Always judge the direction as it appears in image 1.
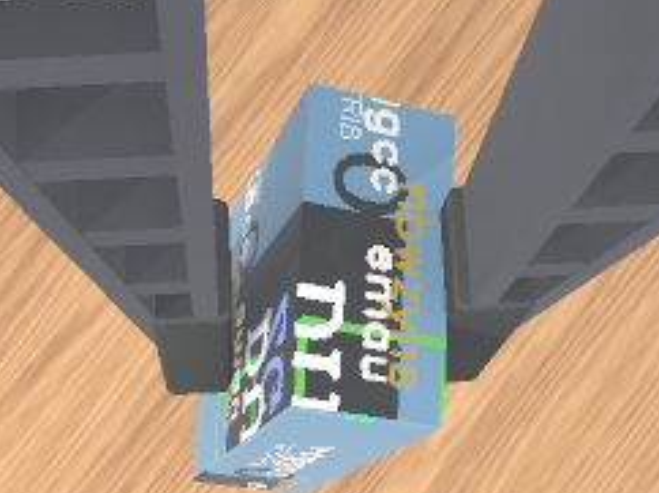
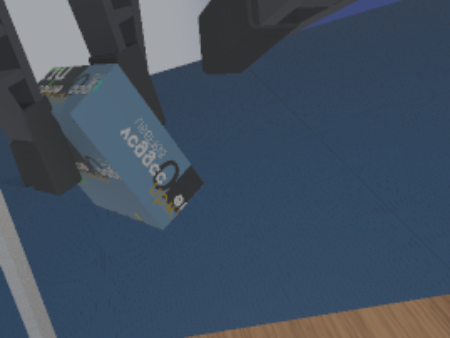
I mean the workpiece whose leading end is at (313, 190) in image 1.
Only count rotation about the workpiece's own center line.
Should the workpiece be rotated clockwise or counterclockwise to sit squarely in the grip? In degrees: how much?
16° counterclockwise
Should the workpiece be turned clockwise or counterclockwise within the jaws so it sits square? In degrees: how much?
16° counterclockwise
